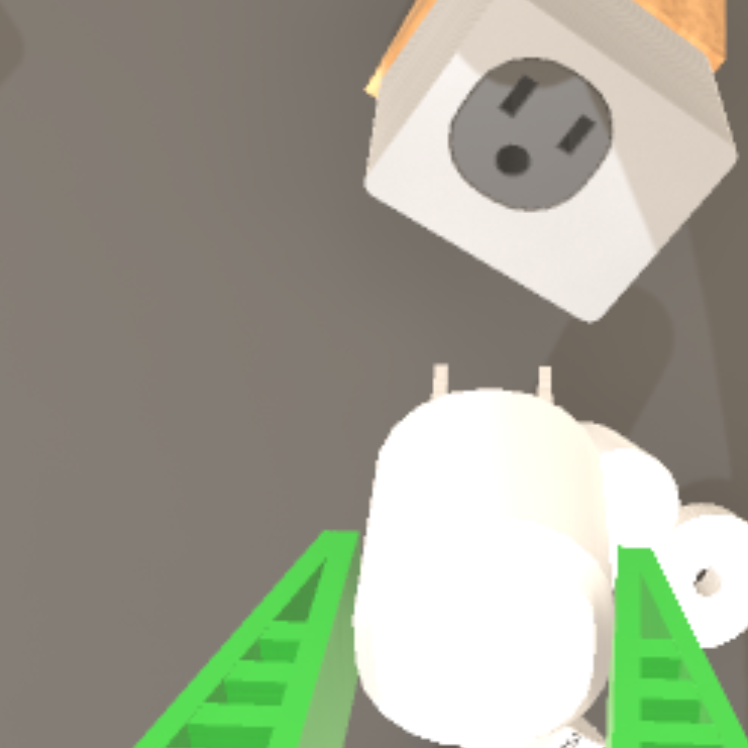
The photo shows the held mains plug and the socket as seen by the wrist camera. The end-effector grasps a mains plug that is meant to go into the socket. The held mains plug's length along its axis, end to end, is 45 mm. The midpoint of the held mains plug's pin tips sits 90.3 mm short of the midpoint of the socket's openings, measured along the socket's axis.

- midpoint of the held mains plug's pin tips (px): x=493, y=420
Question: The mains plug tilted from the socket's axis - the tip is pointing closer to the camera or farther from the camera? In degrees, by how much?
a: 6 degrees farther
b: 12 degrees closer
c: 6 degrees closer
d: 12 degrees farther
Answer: a
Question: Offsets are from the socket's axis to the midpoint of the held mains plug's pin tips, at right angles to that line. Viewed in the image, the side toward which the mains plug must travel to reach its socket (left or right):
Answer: Right
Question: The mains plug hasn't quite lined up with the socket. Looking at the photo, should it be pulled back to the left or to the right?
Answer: It should be pulled back to the right.
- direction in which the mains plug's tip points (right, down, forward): [-0.12, -0.53, 0.84]
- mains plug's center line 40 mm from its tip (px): x=486, y=623
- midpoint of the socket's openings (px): x=531, y=137
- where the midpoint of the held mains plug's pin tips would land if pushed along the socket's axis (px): x=493, y=113
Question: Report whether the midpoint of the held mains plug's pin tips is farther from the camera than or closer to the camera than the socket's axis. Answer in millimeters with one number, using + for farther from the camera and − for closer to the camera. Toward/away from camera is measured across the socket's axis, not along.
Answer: -4.6
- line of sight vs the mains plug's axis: 32 degrees
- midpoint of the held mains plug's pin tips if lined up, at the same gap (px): x=546, y=447
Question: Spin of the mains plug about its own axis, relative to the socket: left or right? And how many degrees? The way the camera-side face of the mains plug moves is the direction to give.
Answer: left, 34 degrees
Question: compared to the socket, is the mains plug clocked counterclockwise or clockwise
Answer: counterclockwise
